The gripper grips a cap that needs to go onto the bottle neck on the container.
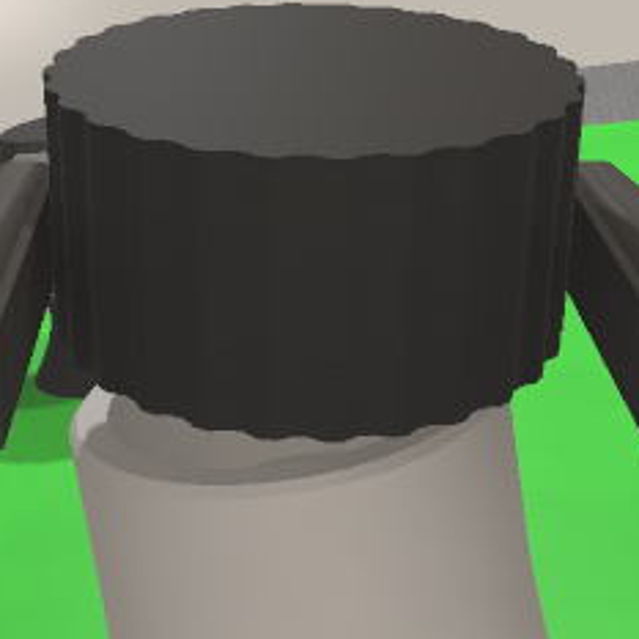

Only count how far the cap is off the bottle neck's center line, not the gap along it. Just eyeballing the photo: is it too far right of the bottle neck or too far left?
It's too far right.
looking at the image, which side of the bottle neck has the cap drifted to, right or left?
right
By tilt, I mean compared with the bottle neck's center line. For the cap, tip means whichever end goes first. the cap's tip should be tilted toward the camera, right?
yes
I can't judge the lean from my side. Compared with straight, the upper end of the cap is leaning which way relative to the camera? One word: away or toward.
toward
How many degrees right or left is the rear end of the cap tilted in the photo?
9° right.
